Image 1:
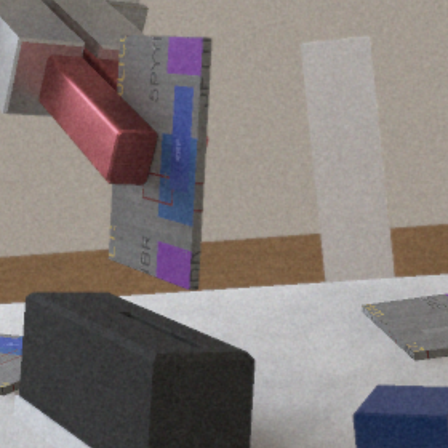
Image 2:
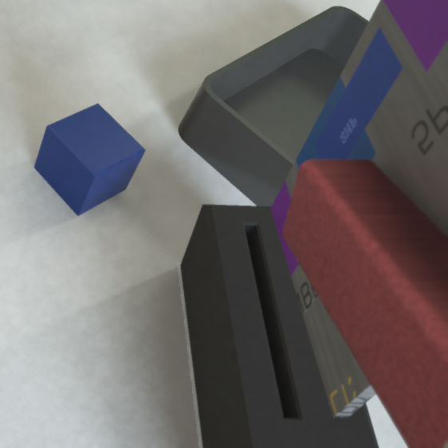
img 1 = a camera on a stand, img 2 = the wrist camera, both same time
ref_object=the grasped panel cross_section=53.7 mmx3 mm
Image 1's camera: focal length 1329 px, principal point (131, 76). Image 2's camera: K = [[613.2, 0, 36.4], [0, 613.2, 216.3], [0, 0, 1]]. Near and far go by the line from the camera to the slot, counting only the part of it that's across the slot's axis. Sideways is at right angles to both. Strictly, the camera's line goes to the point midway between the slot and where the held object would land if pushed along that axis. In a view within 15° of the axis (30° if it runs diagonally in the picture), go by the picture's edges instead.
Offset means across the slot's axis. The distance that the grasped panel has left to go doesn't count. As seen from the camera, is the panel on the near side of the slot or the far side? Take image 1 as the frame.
far
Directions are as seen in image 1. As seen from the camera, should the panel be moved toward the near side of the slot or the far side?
near
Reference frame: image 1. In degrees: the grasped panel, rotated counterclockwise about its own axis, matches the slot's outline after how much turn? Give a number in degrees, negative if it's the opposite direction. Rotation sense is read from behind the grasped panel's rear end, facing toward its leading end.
-2
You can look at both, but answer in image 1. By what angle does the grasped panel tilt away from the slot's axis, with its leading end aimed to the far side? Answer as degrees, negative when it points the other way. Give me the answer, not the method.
+1
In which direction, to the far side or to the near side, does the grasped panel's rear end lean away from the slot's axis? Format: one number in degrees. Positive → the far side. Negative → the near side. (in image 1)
-1
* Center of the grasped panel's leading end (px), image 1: (150, 273)
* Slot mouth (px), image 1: (161, 328)
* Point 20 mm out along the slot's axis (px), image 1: (166, 260)
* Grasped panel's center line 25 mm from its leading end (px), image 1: (155, 189)
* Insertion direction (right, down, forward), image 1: [-0.06, 1.00, -0.01]
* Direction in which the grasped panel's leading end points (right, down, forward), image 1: [-0.05, 1.00, 0.02]
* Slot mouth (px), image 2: (269, 310)
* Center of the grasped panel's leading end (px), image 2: (304, 300)
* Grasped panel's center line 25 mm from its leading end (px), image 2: (352, 235)
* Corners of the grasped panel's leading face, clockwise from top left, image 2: (270, 208), (282, 208), (347, 417), (333, 417)
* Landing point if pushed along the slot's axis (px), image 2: (282, 330)
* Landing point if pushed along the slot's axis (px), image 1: (147, 325)
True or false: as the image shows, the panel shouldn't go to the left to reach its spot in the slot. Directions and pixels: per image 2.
False
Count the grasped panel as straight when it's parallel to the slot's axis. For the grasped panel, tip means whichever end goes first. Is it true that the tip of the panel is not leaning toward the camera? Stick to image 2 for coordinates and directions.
No
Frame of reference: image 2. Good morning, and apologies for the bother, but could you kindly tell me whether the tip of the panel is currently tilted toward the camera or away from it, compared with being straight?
Toward
